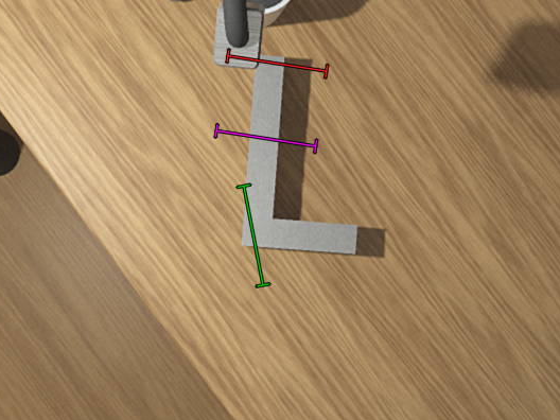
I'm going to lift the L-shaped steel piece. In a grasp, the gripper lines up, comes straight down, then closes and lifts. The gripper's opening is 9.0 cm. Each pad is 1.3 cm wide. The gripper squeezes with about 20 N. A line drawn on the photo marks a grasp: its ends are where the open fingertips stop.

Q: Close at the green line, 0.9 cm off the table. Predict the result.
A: A finger hits the L-shaped steel piece on the way in.
